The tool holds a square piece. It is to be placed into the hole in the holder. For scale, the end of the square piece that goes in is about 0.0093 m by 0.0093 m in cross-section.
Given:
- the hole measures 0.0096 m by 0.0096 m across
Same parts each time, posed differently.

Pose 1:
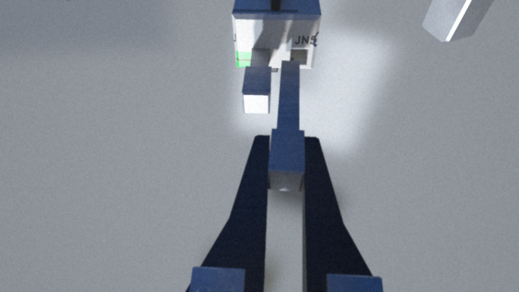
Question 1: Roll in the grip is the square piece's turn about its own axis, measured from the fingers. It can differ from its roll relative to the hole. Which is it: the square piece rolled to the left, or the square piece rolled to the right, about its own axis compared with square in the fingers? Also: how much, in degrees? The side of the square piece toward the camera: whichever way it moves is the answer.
0.0°
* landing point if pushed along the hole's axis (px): (289, 55)
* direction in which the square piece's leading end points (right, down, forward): [0.09, -0.77, 0.63]

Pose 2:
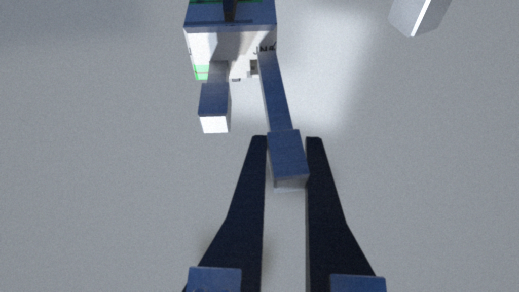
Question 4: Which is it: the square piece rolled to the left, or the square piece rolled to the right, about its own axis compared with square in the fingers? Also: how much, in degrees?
0.7° right
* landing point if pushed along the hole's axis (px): (266, 55)
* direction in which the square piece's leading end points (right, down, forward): [-0.12, -0.84, 0.53]

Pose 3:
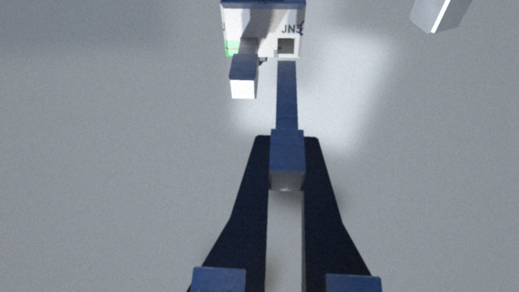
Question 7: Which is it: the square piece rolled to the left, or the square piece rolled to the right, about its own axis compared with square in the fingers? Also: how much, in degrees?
0.0°
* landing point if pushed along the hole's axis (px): (286, 46)
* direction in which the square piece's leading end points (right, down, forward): [0.06, -0.77, 0.64]

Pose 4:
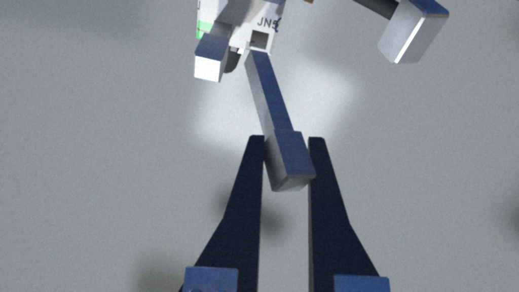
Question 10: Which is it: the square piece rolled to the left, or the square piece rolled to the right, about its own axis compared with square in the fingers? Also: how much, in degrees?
24.9° right
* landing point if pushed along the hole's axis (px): (259, 37)
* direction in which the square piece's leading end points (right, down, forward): [-0.22, -0.84, 0.50]

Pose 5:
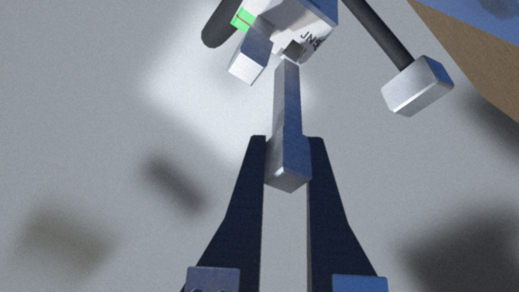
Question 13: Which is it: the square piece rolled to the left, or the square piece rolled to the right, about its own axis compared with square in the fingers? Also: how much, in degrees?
31.7° right
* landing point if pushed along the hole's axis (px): (288, 59)
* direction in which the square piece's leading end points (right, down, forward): [0.06, -0.77, 0.64]

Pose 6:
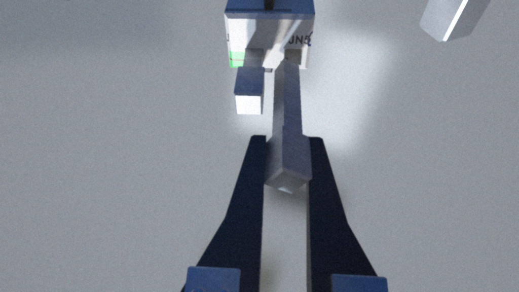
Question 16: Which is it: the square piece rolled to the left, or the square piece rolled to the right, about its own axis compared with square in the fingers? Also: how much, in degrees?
30.0° right
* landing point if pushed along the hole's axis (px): (286, 57)
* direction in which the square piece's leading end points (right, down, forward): [0.06, -0.77, 0.64]

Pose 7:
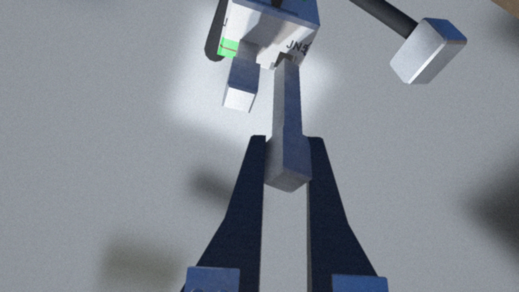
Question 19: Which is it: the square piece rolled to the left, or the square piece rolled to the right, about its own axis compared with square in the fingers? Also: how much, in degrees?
31.8° right
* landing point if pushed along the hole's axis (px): (286, 64)
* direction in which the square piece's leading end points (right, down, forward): [0.06, -0.77, 0.64]

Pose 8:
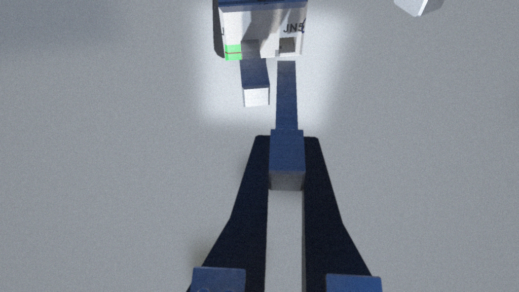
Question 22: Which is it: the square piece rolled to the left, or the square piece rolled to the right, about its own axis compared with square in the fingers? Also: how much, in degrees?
0.8° left
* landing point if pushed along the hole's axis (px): (281, 48)
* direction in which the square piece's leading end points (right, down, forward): [0.06, -0.77, 0.64]
